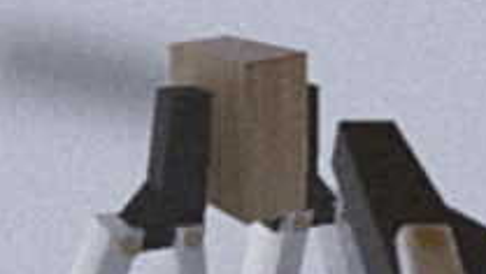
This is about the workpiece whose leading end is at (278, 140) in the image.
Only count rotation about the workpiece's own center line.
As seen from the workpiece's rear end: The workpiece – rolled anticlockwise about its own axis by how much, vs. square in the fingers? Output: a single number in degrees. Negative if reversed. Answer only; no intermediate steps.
-5

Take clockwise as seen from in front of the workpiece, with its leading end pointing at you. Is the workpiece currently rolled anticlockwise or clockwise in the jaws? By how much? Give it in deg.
5° anticlockwise

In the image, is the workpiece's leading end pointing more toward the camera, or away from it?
toward
